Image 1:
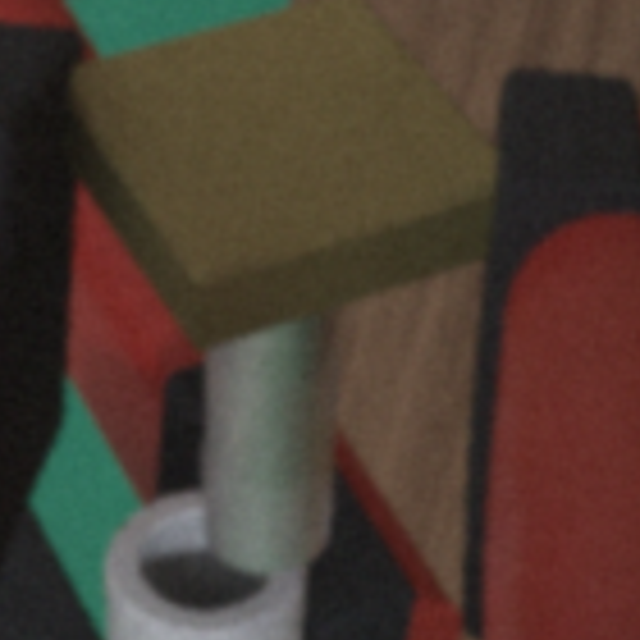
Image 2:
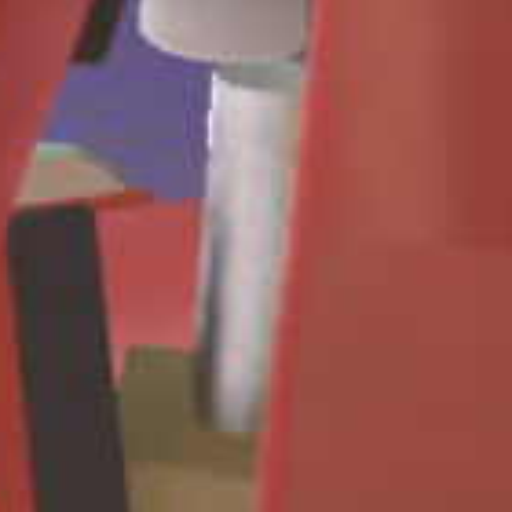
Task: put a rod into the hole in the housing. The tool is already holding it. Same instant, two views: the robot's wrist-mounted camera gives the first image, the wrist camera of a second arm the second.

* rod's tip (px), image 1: (266, 526)
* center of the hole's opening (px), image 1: (206, 558)
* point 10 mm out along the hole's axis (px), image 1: (208, 444)
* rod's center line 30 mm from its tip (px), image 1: (282, 149)
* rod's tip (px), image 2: (267, 74)
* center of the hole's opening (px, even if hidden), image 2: (225, 36)
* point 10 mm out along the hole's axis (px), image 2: (216, 167)
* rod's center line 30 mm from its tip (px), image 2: (237, 453)
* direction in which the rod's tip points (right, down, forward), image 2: [0.08, -0.98, -0.16]
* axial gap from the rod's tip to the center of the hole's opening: 3 mm
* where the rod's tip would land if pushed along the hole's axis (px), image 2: (270, 32)
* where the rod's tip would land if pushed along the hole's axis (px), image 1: (264, 561)

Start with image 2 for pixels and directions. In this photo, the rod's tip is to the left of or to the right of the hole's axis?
right

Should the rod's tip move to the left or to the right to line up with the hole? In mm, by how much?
left, 3 mm

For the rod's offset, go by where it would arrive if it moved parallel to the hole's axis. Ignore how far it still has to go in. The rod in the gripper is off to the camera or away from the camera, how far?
Away from the camera, 2 mm.

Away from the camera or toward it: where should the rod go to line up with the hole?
Toward it

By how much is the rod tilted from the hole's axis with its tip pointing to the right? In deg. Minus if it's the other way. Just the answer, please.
0

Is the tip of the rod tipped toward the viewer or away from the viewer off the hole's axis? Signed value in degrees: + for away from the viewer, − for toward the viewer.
0
